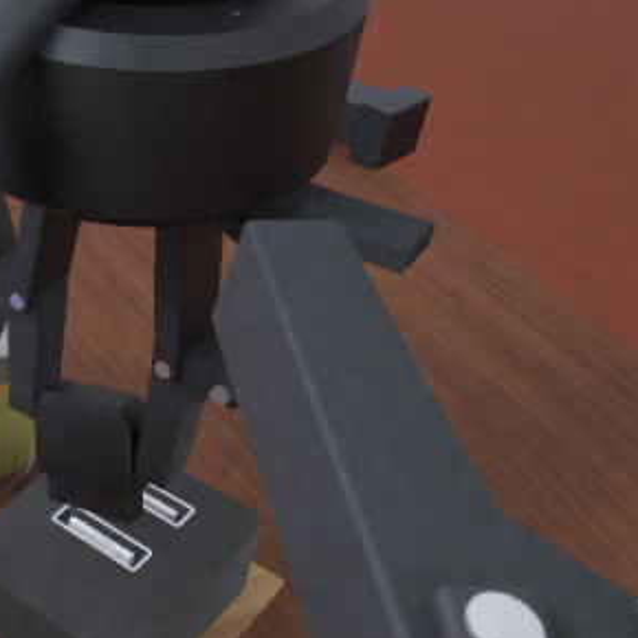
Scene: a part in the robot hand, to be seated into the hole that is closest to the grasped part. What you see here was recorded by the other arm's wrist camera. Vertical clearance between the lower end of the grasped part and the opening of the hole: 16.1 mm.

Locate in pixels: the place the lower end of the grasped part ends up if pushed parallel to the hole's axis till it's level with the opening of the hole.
(90,543)
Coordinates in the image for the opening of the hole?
(101,535)
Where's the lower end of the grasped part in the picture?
(95,506)
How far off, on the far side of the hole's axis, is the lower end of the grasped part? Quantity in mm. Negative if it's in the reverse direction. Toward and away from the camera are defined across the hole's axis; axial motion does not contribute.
-3.9
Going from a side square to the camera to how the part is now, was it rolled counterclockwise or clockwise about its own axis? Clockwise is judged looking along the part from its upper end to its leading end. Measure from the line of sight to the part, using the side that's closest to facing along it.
Clockwise
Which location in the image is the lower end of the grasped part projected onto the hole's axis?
(106,498)
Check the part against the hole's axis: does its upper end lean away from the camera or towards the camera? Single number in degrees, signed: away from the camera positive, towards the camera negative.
18.4
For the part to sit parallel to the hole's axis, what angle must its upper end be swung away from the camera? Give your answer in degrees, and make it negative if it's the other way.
-18.4
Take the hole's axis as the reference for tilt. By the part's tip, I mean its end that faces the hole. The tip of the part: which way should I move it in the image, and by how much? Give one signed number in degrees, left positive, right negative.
8.3°
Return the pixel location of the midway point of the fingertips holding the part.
(95,433)
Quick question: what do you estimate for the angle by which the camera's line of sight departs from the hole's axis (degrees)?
41.4
